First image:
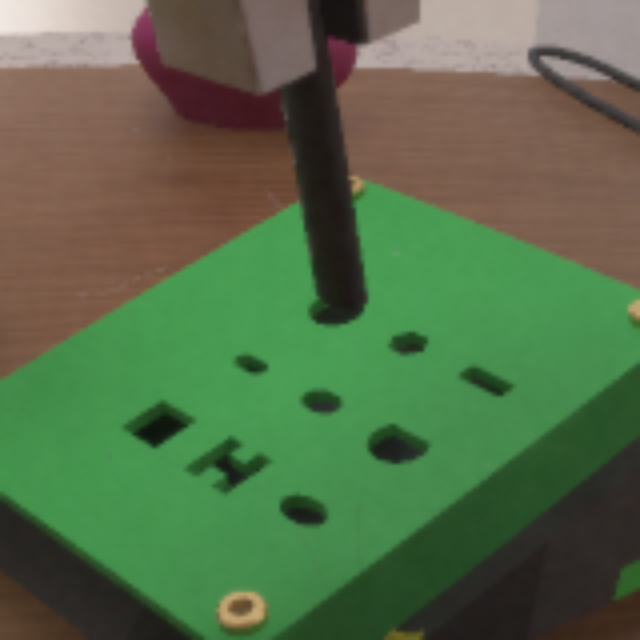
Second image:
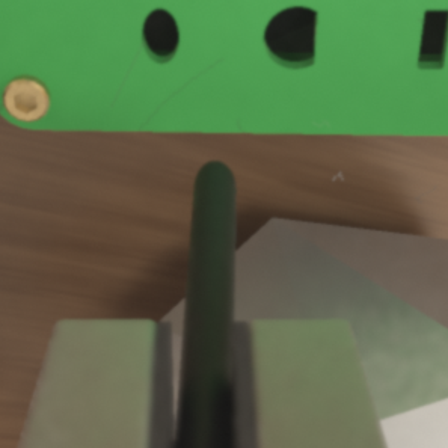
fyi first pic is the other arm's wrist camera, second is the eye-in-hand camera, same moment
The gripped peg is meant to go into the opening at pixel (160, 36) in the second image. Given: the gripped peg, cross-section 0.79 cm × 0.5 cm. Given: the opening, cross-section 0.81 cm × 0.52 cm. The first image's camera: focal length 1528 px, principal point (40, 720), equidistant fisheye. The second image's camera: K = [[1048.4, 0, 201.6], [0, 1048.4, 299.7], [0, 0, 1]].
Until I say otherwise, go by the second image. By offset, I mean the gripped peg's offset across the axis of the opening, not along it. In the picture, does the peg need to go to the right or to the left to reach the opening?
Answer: It needs to go to the left.
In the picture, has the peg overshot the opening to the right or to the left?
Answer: It has overshot to the right.
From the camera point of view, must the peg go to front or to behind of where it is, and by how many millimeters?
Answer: To front, 3.6 mm
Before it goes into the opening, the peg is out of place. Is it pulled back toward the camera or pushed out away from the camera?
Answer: Pushed out
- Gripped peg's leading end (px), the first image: (342, 298)
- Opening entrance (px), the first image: (303, 510)
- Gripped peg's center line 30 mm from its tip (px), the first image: (305, 79)
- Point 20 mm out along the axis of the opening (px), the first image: (282, 392)
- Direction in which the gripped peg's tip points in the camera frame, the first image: [0.24, 0.66, 0.71]
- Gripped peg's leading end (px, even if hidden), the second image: (215, 187)
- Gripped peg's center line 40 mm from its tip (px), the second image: (203, 435)
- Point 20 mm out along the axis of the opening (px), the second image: (149, 105)
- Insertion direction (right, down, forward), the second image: [0.03, -0.62, 0.79]
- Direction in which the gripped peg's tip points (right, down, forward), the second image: [0.03, -0.62, 0.79]
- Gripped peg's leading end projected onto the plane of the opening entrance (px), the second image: (220, 67)
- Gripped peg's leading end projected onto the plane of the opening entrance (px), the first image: (369, 492)
